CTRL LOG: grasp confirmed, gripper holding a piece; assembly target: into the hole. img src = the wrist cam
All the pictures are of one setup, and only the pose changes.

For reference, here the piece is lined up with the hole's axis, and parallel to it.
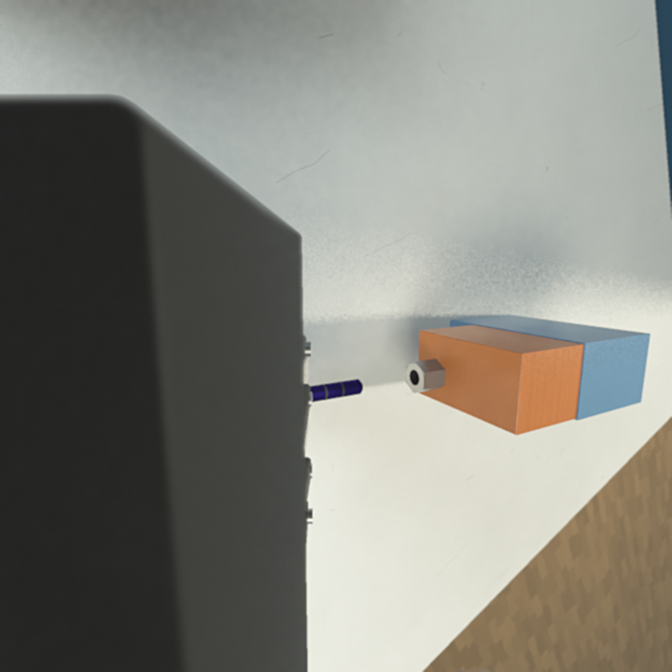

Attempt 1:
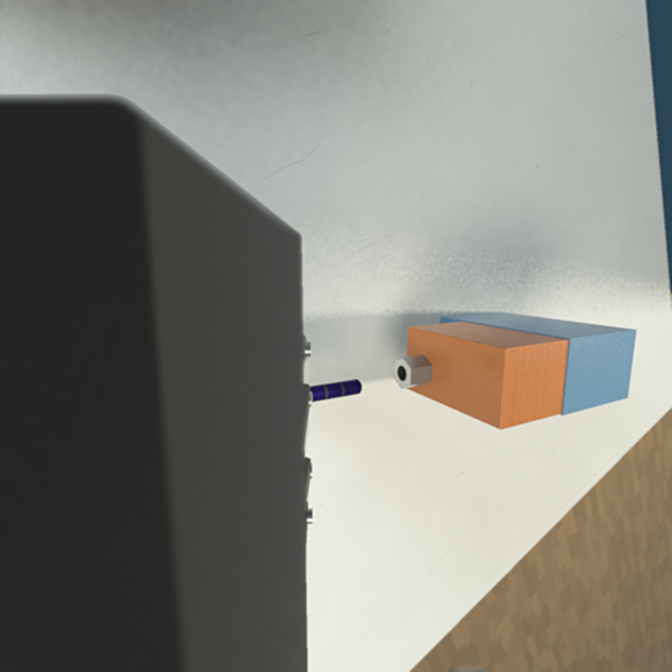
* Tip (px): [359, 386]
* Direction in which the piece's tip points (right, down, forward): [0.87, -0.08, 0.49]

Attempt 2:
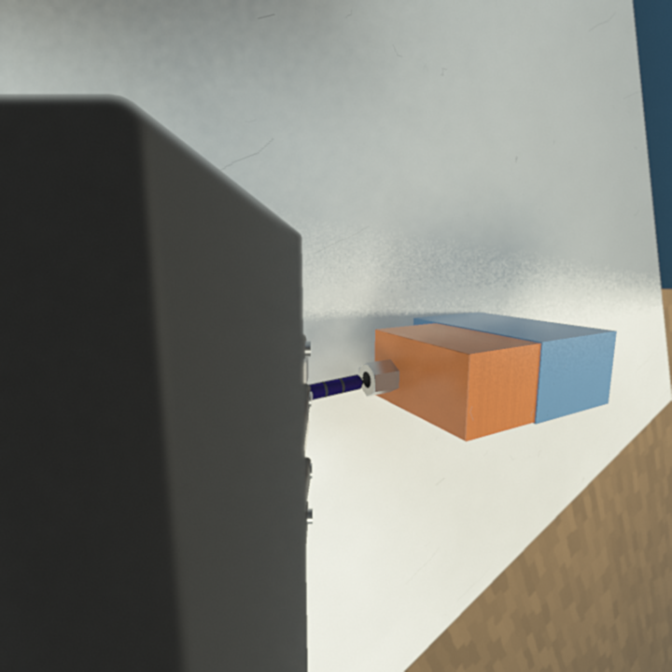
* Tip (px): [360, 381]
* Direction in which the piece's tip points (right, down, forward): [0.88, -0.14, 0.45]

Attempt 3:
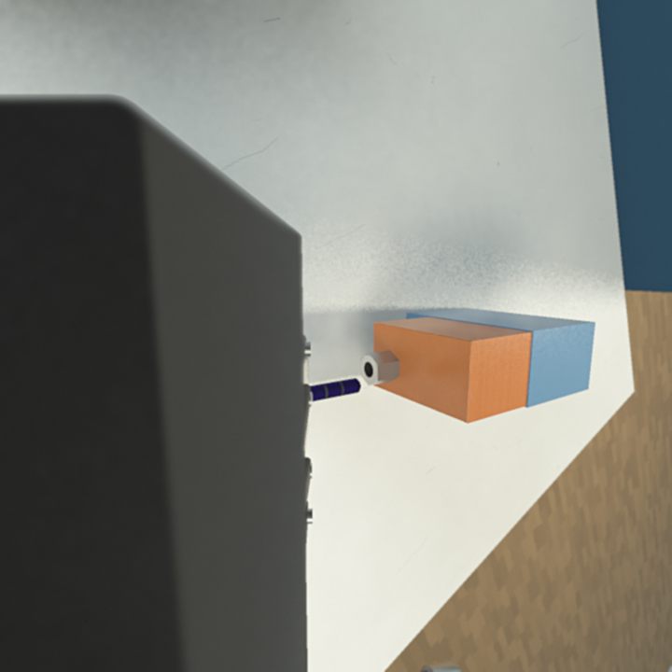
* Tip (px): [358, 385]
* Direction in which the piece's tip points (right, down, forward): [0.85, -0.09, 0.52]
